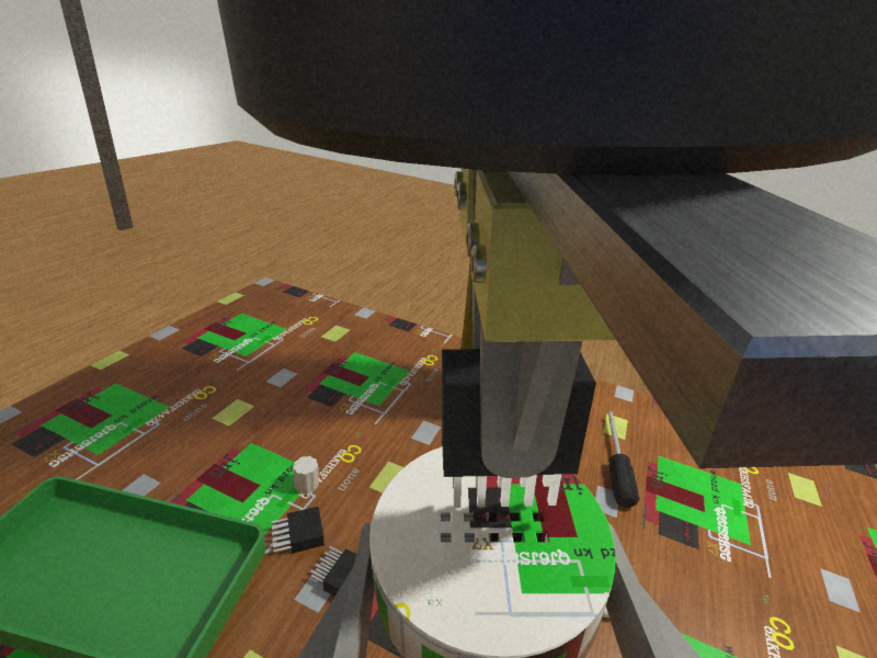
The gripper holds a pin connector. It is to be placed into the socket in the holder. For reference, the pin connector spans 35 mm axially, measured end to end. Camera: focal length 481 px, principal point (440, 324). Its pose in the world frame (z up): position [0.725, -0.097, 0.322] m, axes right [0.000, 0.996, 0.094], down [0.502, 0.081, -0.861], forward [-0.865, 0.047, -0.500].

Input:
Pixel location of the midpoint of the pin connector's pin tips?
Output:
(502, 494)
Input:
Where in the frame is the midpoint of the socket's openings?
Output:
(492, 526)
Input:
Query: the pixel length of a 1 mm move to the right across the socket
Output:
4.7
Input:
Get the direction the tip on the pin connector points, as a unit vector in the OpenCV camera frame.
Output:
[0.00, 0.86, 0.51]
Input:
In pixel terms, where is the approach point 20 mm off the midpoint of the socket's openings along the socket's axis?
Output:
(498, 459)
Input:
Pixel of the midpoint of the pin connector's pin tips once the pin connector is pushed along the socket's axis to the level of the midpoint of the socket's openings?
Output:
(501, 508)
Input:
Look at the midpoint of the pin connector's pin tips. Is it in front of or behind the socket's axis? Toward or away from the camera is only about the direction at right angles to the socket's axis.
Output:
Behind
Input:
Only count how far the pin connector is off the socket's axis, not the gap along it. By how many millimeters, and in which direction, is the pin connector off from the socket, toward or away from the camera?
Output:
4.8 mm away from the camera
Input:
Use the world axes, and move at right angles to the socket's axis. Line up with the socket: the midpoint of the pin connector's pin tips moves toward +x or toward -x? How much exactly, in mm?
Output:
+x, 4.5 mm
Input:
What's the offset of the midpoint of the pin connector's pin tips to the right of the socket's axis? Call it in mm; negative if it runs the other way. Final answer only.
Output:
1.5
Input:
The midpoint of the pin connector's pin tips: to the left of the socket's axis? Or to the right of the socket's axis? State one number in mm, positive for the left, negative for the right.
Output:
-1.5
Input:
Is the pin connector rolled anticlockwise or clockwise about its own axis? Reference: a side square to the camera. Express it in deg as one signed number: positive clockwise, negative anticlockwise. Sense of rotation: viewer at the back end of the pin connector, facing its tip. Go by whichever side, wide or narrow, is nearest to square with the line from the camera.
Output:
-12.5
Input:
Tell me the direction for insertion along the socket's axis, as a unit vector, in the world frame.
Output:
[0.00, 0.09, -1.00]
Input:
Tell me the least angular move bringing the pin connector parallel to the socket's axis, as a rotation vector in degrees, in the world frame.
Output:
[0, 0, 0]
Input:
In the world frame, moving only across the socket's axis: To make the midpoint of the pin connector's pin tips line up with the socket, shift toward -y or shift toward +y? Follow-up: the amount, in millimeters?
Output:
-y, 2.3 mm
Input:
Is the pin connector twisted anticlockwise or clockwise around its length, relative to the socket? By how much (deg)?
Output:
Anticlockwise, 1.8°
